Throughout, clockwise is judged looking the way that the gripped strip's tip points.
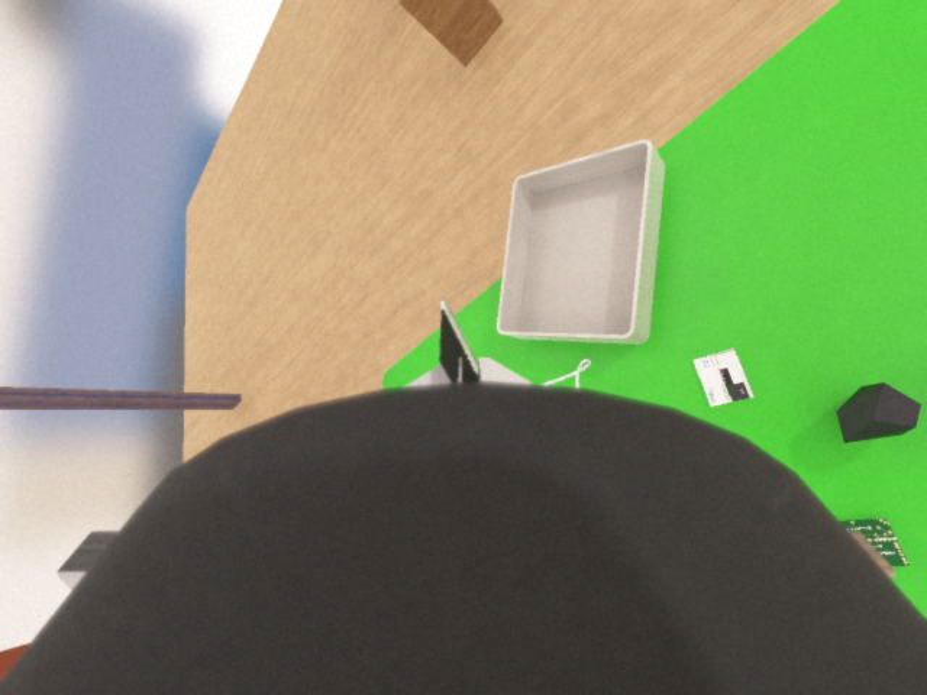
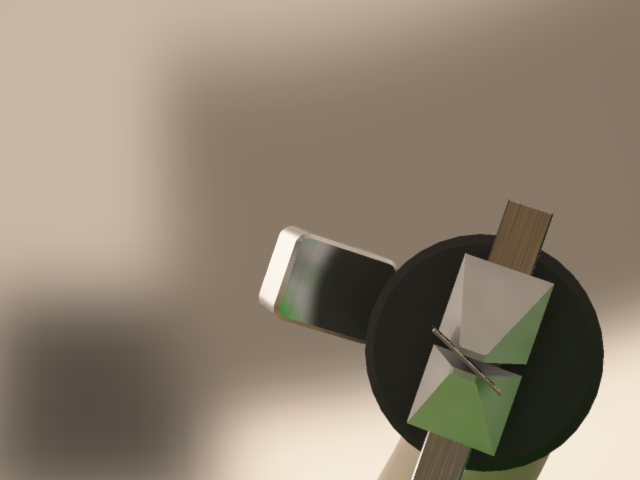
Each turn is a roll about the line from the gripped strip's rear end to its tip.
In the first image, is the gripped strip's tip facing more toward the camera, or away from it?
away
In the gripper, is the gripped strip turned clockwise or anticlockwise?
anticlockwise
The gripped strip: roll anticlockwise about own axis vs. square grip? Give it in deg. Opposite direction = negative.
+24.8
